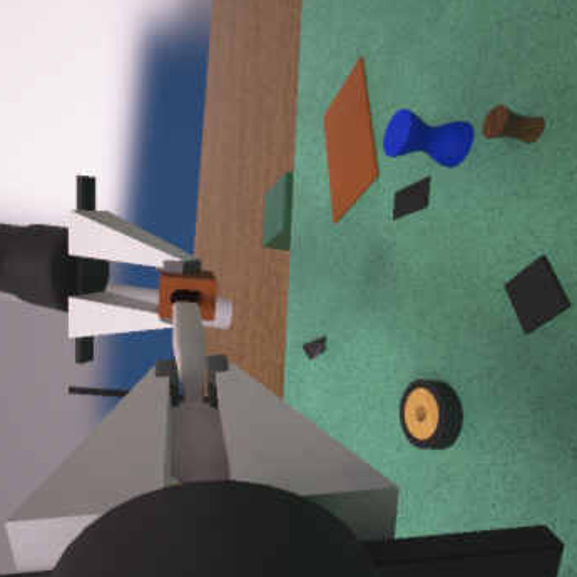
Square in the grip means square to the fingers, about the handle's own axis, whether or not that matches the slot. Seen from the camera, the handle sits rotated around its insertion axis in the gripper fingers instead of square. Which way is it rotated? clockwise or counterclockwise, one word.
clockwise
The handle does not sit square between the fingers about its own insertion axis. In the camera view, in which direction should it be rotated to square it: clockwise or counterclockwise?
Counterclockwise
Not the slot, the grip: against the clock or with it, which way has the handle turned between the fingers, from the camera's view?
with
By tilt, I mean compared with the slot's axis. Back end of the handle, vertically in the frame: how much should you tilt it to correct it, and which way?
5°, up
